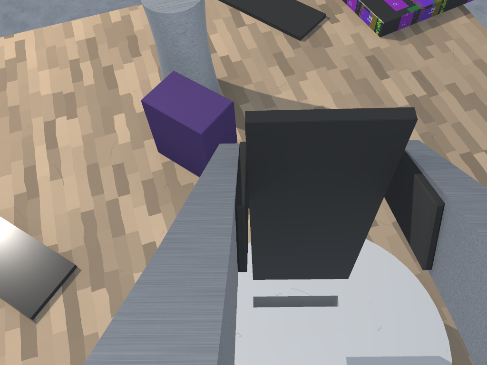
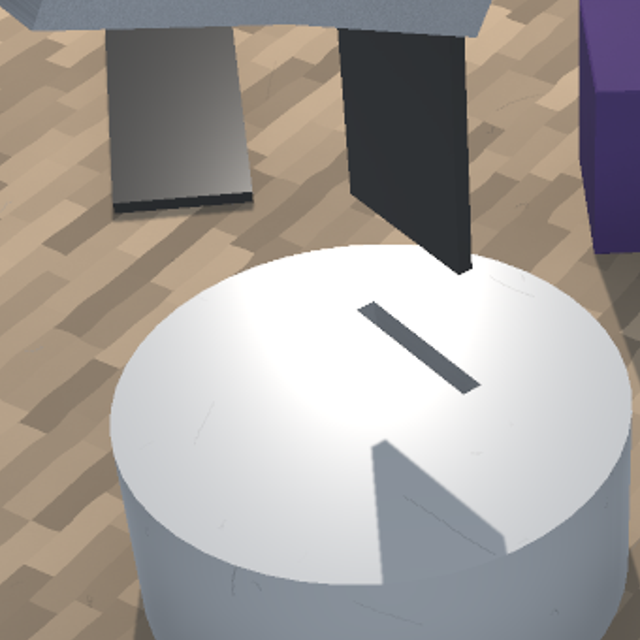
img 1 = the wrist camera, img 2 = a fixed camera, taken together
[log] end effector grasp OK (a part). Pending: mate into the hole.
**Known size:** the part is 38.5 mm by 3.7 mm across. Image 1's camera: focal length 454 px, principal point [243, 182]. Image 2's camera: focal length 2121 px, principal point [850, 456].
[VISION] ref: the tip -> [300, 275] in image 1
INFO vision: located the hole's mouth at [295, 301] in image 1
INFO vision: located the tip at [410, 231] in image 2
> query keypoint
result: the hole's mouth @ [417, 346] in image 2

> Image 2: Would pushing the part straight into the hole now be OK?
Yes. It's lined up and straight, so push it straight in.
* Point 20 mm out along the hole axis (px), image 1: [298, 286]
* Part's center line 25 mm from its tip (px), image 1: [304, 249]
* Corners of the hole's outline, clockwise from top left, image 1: [253, 296], [337, 295], [339, 306], [253, 307]
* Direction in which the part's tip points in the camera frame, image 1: [0.04, 0.54, 0.84]
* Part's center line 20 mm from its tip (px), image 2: [406, 157]
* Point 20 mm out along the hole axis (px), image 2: [413, 279]
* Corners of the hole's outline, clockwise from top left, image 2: [356, 310], [373, 301], [481, 384], [463, 394]
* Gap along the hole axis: 34 mm
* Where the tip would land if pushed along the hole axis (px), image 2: [417, 346]
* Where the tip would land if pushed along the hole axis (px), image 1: [295, 301]
